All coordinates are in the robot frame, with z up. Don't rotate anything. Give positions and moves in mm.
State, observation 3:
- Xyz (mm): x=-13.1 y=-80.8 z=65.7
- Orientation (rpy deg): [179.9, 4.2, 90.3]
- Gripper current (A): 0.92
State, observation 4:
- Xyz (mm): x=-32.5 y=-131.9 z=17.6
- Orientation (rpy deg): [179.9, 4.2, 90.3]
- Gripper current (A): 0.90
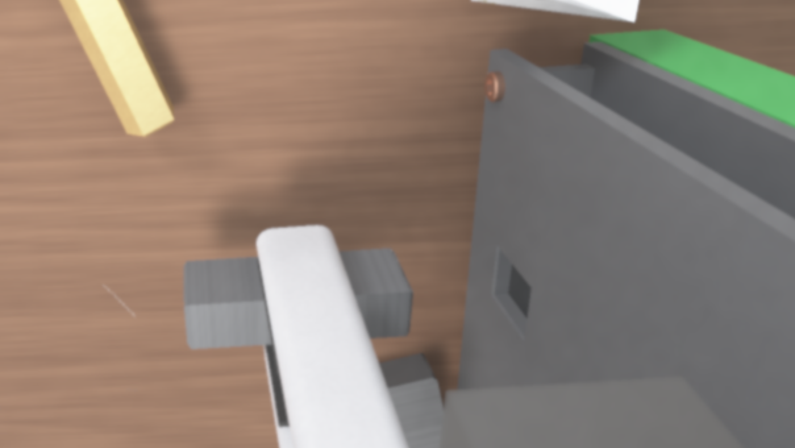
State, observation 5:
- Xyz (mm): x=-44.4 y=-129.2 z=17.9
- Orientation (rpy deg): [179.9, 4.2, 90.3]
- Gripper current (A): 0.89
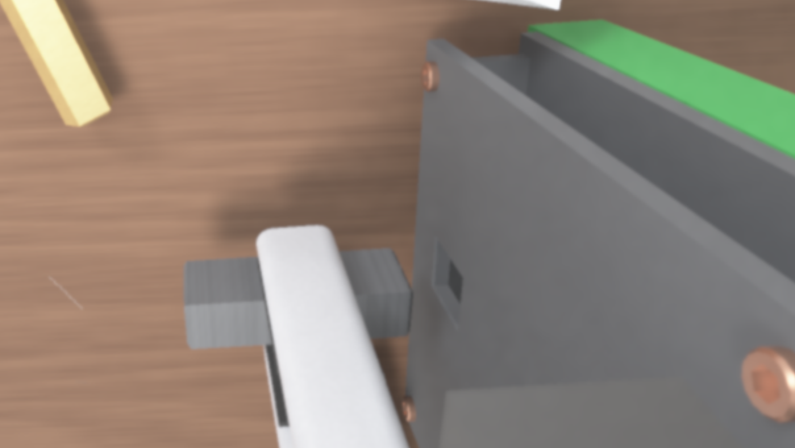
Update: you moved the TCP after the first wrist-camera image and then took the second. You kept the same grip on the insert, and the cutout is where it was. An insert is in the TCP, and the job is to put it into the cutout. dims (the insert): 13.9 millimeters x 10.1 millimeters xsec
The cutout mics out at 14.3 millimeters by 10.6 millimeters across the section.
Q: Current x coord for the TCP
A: -44.4 mm
